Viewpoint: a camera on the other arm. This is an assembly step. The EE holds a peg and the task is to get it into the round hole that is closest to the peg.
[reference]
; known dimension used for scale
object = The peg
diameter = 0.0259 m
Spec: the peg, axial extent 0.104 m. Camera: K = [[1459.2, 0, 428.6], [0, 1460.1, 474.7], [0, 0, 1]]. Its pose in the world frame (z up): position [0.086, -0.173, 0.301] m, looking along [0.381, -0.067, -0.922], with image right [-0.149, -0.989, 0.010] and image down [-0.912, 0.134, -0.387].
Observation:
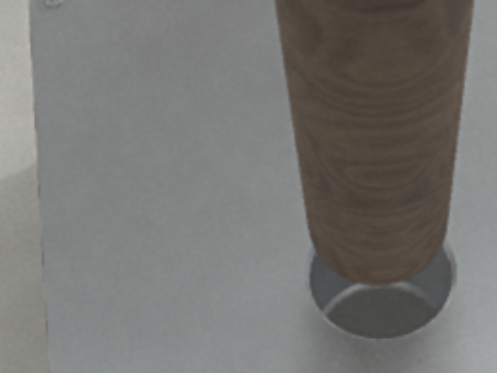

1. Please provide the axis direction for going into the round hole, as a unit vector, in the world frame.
[0.00, 0.00, -1.00]
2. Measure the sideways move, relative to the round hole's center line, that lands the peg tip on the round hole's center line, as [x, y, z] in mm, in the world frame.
[-2.7, 0.1, 0.0]
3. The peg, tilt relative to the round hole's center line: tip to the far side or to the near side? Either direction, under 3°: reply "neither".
far side
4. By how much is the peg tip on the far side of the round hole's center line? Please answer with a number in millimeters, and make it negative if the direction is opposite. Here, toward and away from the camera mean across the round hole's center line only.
2.7
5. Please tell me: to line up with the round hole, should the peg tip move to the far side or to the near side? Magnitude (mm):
near side, 2.7 mm
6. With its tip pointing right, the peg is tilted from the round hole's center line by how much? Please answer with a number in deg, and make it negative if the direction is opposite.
-1
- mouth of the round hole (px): [380, 273]
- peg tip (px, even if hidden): [377, 222]
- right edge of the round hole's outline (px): [452, 270]
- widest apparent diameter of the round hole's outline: 144 px
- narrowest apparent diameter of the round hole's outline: 124 px
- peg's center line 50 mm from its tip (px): [376, 104]
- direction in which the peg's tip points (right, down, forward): [-0.03, 0.19, 0.98]
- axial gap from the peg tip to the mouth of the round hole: 13.8 mm
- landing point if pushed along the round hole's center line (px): [379, 261]
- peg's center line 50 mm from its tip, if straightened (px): [370, 43]
